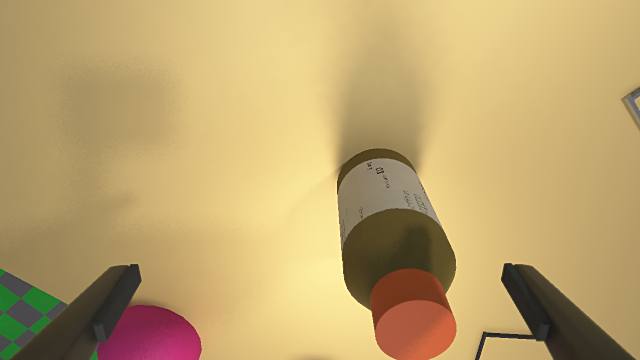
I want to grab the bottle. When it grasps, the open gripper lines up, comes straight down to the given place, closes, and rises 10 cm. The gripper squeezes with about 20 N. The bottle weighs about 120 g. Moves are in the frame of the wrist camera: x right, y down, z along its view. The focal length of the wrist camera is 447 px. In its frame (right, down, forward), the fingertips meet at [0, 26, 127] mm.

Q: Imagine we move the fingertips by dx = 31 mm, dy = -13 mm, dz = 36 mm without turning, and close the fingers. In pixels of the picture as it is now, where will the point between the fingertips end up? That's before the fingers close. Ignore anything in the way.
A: [404, 217]

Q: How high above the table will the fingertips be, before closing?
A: 90 mm

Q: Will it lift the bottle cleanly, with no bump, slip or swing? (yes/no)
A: no
